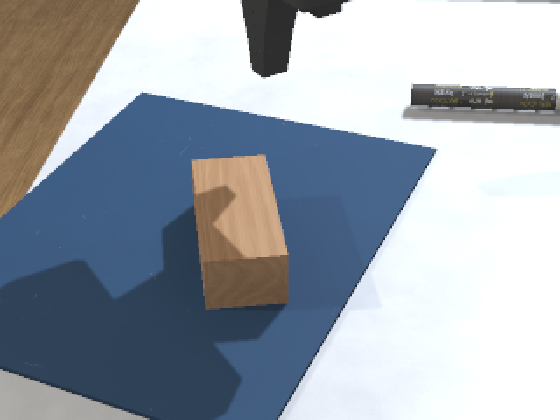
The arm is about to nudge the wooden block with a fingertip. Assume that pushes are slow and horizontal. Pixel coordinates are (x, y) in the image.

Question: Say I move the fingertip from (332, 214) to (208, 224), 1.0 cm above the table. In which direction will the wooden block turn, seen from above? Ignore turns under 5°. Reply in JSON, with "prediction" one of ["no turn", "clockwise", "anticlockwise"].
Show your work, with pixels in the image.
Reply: In the image, it goes mostly left.
The center of mass is at (237, 227). Projected to the push's height, it's at (237, 236).
The push's line passes above the center of mass.
Pushing left, above the center of mass, turns it counterclockwise.
Answer: {"prediction": "anticlockwise"}
